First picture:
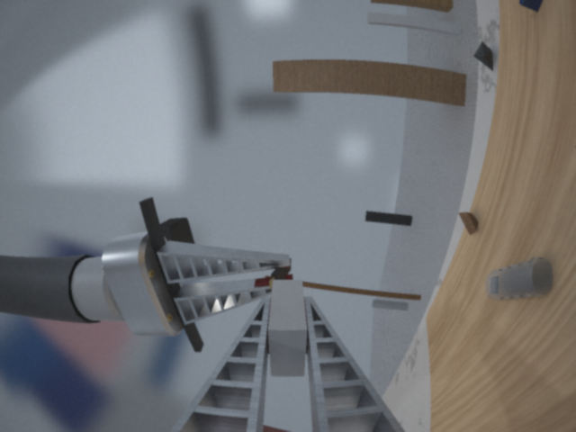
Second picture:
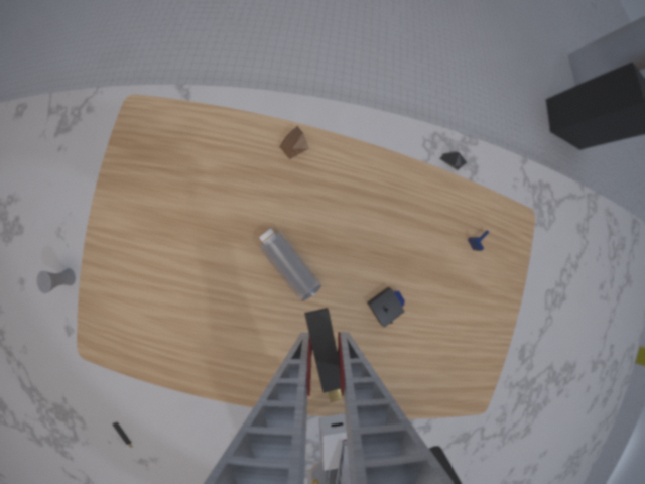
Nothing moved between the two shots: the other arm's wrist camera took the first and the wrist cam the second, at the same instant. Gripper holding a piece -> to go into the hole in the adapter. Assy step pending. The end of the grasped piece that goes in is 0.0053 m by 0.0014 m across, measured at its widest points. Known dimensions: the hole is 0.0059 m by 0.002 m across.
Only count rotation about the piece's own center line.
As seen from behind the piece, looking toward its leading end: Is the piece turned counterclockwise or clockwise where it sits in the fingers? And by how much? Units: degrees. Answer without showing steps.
Counterclockwise, 8.8°
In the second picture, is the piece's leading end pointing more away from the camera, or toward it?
Away
